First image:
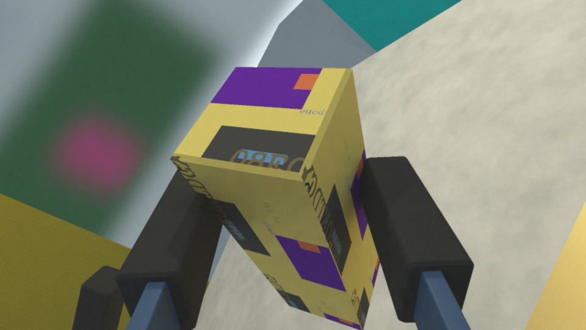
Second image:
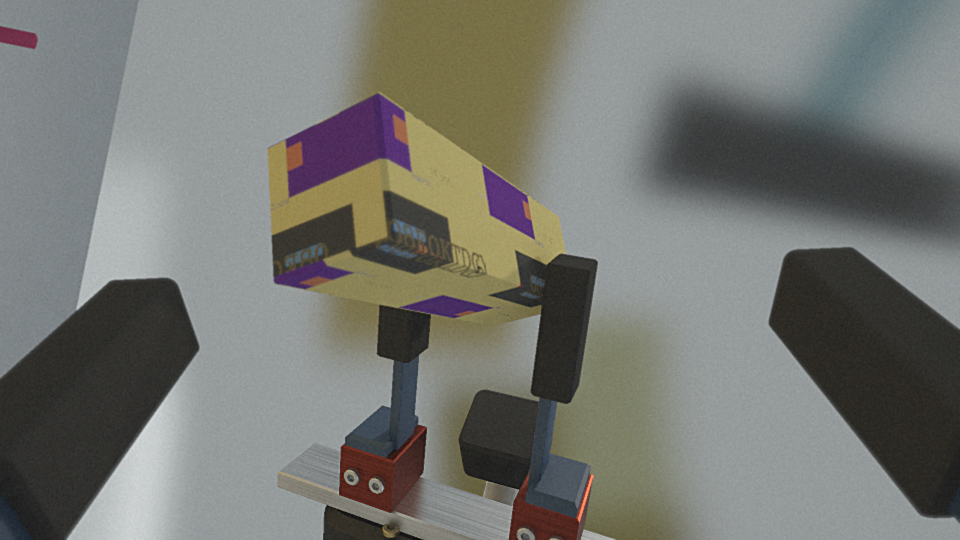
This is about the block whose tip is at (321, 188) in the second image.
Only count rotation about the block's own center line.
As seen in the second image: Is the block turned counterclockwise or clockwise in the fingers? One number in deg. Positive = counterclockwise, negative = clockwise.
23
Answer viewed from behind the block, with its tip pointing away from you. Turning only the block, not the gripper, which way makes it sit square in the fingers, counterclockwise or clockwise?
Counterclockwise
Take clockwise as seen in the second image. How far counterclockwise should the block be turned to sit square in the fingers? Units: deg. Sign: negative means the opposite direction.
-23
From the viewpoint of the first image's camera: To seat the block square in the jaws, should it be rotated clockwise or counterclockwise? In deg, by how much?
23° counterclockwise
